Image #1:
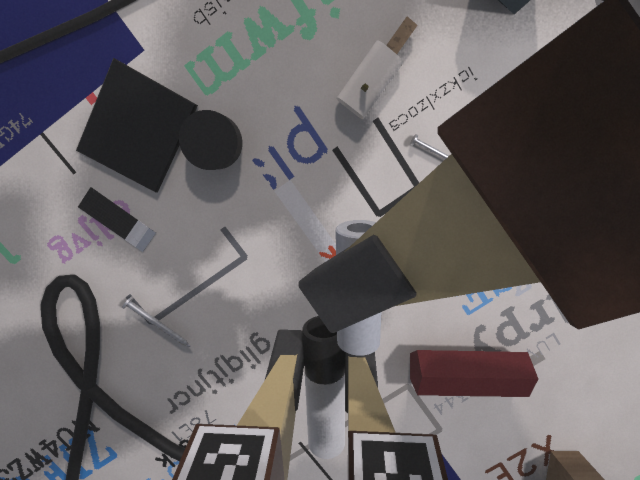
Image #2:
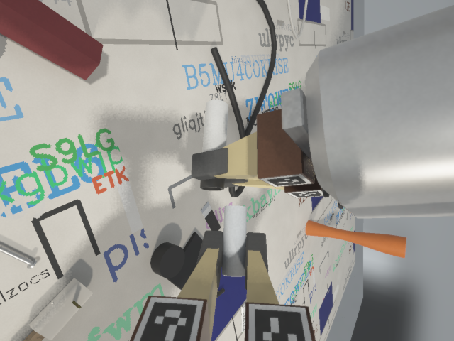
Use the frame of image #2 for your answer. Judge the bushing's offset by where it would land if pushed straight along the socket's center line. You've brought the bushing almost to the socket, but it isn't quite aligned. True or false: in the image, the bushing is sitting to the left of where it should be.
False
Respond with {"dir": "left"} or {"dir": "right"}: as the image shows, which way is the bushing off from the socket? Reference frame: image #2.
{"dir": "right"}
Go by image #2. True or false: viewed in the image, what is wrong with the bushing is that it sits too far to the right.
True
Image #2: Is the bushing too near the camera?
Yes
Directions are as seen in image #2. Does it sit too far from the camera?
No.
